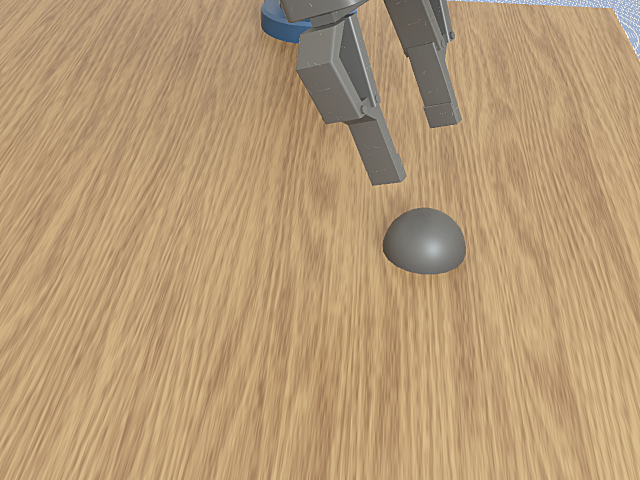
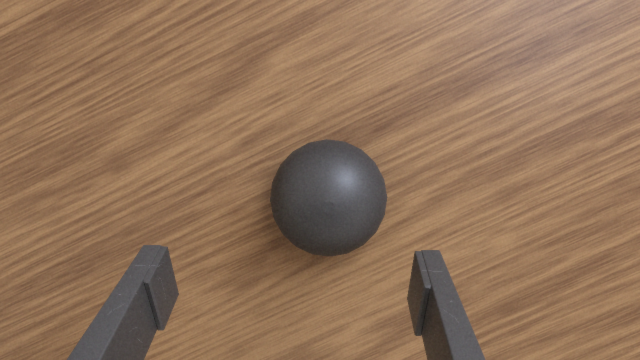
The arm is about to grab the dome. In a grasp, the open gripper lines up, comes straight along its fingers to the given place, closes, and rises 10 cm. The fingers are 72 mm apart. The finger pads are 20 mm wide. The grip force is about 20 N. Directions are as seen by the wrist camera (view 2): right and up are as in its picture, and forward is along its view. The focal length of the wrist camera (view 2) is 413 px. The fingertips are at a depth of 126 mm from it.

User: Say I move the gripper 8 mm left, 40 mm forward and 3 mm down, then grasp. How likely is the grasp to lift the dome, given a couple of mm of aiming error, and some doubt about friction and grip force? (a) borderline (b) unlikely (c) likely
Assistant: b

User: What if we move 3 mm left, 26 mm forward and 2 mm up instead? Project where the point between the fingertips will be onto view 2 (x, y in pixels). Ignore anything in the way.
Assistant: [289, 250]

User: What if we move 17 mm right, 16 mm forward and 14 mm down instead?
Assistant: [343, 303]
